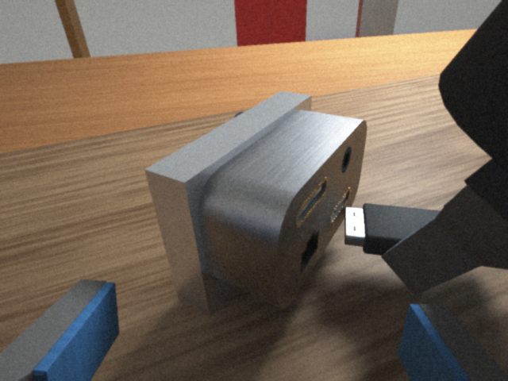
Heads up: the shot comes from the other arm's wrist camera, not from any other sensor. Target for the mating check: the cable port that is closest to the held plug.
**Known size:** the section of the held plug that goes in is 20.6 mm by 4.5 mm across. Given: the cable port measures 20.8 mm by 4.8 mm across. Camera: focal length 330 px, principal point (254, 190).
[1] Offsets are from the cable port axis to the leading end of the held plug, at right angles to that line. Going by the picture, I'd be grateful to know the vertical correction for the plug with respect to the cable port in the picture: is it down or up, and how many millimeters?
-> Up, 6.8 mm

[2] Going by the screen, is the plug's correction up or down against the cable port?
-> The correction is up on the screen.

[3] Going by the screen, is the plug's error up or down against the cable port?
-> The error is down on the screen.

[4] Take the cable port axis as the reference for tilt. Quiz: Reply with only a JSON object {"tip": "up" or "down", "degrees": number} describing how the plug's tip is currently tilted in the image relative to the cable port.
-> {"tip": "down", "degrees": 11}

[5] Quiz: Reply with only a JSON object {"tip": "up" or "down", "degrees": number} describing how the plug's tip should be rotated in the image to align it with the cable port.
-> {"tip": "up", "degrees": 11}

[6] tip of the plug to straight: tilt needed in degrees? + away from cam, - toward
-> +16°

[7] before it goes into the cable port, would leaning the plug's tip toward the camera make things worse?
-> yes
